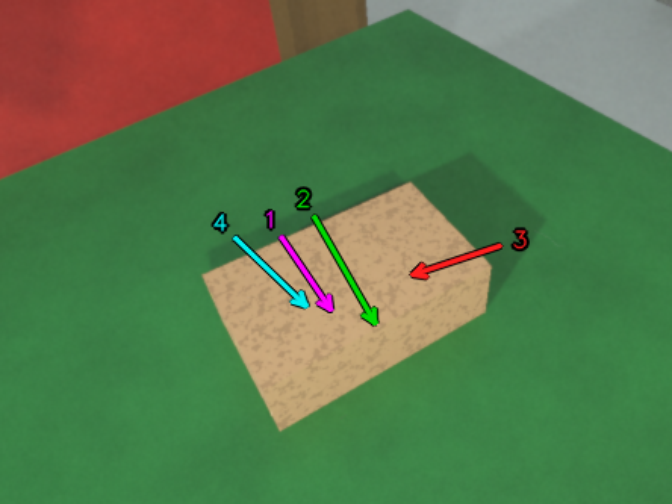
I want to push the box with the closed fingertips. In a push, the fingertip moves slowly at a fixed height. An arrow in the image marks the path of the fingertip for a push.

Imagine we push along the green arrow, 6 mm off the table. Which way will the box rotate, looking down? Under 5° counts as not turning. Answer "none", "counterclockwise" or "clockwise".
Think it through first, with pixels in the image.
The push goes from [314, 216] to [374, 322].
In the image, it goes mostly down.
The center of mass is at [351, 294]. Projected to the push's height, it's at [353, 309].
The push's line passes right of the center of mass.
Pushing down, right of the center of mass, turns it clockwise.
Answer: clockwise
